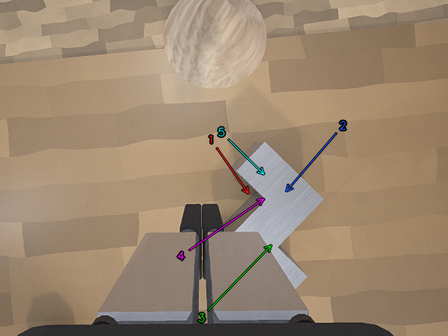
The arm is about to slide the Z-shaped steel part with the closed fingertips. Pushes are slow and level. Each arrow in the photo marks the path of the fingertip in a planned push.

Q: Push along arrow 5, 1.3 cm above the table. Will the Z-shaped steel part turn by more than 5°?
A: Yes
